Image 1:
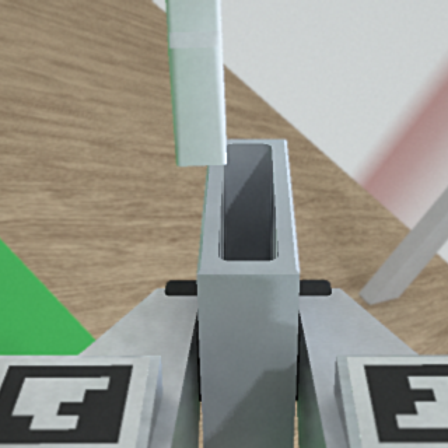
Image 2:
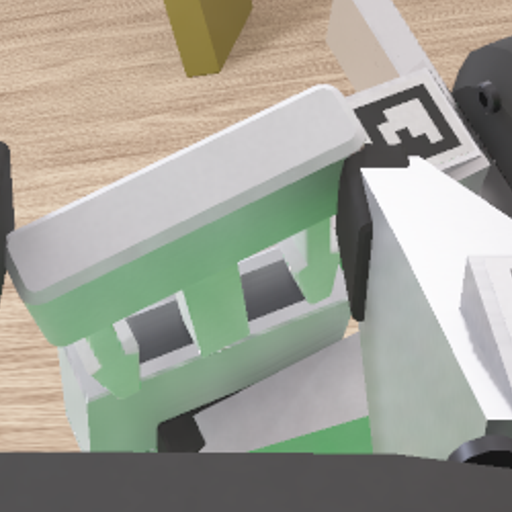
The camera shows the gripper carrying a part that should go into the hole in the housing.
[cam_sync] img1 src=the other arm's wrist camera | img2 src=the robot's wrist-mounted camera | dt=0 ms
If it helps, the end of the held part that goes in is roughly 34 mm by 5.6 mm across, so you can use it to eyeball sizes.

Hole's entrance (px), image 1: (248, 194)
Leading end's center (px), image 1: (203, 137)
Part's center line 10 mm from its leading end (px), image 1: (199, 53)
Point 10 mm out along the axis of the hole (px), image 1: (247, 118)
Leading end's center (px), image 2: (217, 329)
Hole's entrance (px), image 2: (208, 312)
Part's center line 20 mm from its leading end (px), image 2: (202, 272)
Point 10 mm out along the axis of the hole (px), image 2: (212, 278)
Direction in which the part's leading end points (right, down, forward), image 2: [0.10, 0.40, 0.91]
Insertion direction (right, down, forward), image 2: [-0.03, 0.49, 0.87]
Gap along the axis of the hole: 7.0 mm
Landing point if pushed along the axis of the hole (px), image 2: (214, 351)
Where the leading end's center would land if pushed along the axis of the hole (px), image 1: (205, 189)
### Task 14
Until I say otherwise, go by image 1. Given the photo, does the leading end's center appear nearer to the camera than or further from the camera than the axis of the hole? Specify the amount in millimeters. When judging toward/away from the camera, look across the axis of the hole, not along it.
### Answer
1.8 mm further
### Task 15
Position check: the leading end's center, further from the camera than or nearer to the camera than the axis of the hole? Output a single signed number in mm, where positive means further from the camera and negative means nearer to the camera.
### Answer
1.8
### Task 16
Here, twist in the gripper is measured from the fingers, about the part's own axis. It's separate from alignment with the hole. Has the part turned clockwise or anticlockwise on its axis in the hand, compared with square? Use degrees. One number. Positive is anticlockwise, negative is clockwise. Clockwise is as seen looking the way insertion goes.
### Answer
26
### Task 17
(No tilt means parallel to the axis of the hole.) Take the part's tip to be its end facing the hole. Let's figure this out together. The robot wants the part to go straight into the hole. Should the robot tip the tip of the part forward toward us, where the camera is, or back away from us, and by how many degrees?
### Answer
Back away from us, 10 degrees.
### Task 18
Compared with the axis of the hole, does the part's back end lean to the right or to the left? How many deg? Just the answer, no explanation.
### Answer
2° left
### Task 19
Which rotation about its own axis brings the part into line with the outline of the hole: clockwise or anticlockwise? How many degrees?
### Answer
2° clockwise
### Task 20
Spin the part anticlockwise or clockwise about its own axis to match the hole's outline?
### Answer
Clockwise
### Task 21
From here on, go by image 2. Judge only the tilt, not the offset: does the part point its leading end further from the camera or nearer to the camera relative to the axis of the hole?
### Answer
Further
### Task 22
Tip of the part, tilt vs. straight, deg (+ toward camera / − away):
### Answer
-6°
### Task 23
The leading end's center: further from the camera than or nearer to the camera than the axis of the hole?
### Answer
Nearer
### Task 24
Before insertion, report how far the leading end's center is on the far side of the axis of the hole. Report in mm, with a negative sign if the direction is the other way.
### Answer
-5.6
